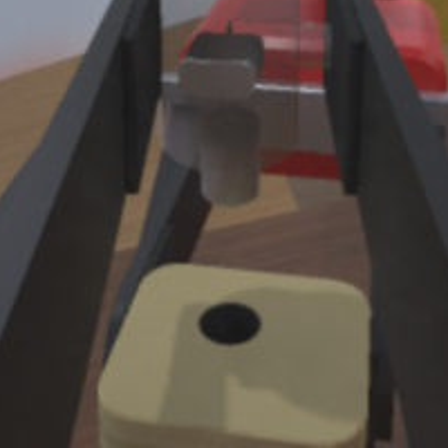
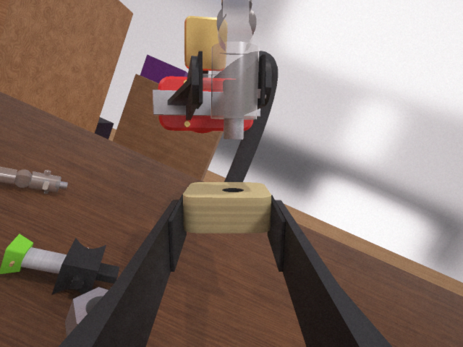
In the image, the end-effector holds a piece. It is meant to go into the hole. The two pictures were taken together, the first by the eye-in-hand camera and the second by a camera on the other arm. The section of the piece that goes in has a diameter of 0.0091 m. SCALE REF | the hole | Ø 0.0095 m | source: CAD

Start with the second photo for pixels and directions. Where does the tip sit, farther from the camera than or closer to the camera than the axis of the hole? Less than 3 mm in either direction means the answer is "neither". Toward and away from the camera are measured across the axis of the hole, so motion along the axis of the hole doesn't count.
neither
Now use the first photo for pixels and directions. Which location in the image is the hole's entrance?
(229, 323)
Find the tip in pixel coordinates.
(230, 191)
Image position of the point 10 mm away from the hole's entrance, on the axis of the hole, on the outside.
(230, 269)
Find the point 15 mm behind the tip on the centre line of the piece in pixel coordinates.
(229, 102)
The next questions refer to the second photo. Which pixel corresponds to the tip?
(233, 139)
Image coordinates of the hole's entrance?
(233, 190)
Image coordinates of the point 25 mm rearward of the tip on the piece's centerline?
(234, 82)
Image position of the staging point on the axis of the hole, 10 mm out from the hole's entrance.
(233, 169)
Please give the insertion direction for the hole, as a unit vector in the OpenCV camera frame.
[-0.01, 0.99, 0.15]
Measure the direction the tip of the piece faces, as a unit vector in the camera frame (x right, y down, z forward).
[-0.02, 0.99, 0.15]
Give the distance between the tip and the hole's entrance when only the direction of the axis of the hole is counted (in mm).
23.8
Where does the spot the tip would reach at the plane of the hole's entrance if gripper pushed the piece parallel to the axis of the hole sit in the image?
(232, 190)
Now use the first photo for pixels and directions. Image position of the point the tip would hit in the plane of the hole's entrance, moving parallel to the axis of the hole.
(230, 323)
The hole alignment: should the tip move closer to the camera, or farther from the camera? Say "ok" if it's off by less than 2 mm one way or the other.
ok
